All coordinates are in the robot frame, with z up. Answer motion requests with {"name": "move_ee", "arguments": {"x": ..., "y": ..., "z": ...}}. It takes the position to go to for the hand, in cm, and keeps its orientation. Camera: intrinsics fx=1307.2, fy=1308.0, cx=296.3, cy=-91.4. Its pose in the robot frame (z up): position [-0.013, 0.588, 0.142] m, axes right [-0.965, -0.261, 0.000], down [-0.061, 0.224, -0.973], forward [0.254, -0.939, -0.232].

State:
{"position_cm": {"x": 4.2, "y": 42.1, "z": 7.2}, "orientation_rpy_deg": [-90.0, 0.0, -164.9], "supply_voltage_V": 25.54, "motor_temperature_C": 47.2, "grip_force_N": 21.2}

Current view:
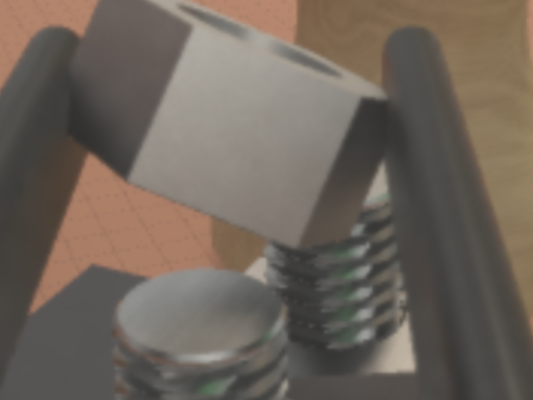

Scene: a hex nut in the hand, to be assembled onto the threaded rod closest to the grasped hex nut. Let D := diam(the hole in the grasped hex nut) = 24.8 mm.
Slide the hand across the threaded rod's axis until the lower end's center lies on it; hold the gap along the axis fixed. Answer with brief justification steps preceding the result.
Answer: Now at {"x": 4.2, "y": 42.1, "z": 7.2}
Move by {"x": -0.1, "y": 0.5, "z": 0.0}
x: 4.2 - 0.1 = 4.1
y: 42.1 + 0.5 = 42.6
z: 7.2 + 0.0 = 7.2
Answer: {"name": "move_ee", "arguments": {"x": 4.1, "y": 42.6, "z": 7.2}}
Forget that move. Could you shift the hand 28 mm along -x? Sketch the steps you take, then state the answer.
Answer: Now at {"x": 4.2, "y": 42.1, "z": 7.2}
Move by {"x": -2.8, "y": 0.0, "z": 0.0}
x: 4.2 - 2.8 = 1.4
y: 42.1 + 0.0 = 42.1
z: 7.2 + 0.0 = 7.2
Answer: {"name": "move_ee", "arguments": {"x": 1.4, "y": 42.1, "z": 7.2}}
